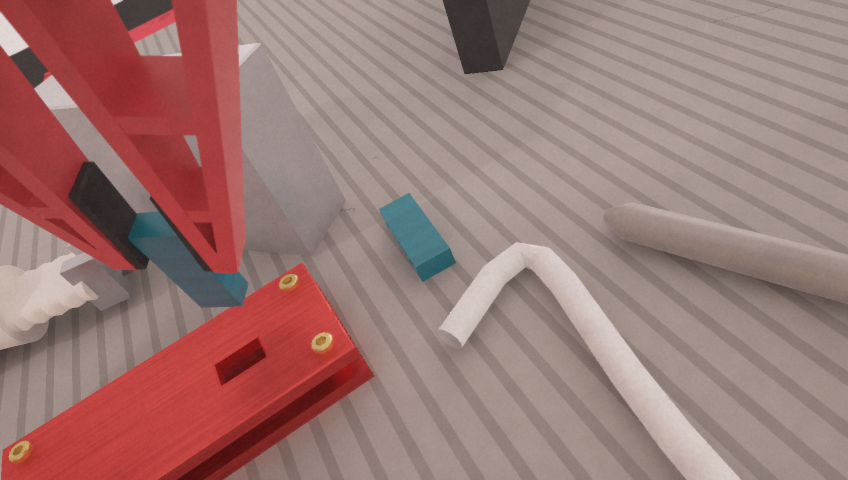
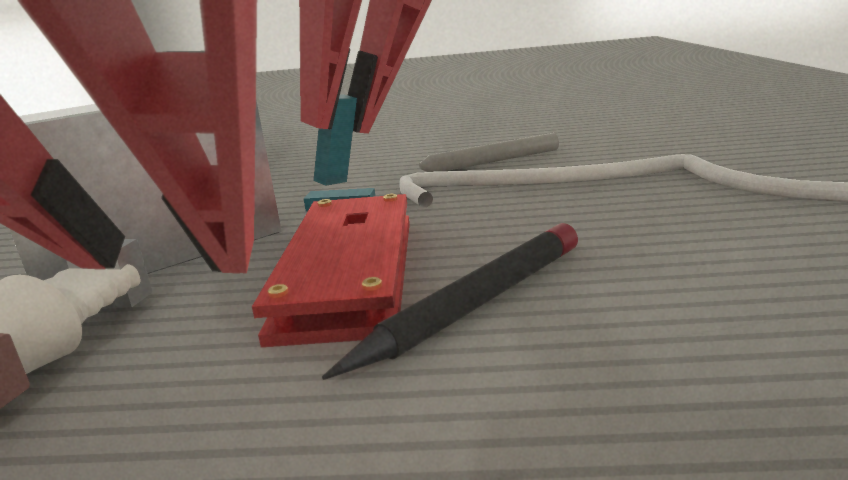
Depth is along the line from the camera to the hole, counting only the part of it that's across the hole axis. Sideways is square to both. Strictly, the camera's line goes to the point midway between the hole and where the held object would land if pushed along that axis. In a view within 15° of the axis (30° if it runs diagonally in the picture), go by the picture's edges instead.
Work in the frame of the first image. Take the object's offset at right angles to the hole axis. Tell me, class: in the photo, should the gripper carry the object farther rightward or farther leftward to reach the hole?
It should carry it farther leftward.

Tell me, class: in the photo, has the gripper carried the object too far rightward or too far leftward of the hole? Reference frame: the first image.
It has carried it too far rightward.

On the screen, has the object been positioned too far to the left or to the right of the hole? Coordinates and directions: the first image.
It has been positioned too far to the right.

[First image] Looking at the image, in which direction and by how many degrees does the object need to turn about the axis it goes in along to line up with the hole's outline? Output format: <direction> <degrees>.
counterclockwise 36

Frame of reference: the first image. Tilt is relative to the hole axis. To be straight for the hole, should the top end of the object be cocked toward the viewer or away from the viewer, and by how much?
Away from the viewer, 14°

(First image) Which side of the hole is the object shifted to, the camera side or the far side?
The far side, 6.0 mm.
